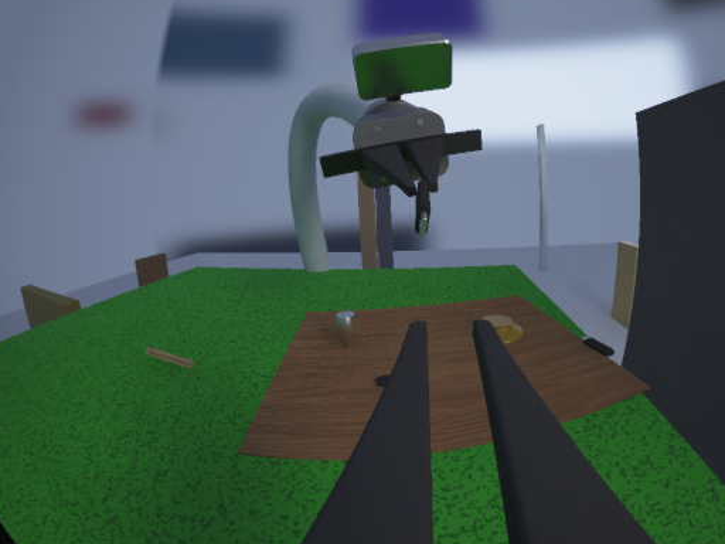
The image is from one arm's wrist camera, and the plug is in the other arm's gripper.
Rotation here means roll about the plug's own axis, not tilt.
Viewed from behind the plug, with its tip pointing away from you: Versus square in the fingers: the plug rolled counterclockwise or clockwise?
counterclockwise

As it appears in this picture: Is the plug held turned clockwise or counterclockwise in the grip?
clockwise

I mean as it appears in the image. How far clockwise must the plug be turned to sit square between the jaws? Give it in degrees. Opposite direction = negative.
-16

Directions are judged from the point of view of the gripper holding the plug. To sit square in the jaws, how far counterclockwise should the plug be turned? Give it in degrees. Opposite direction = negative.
-16
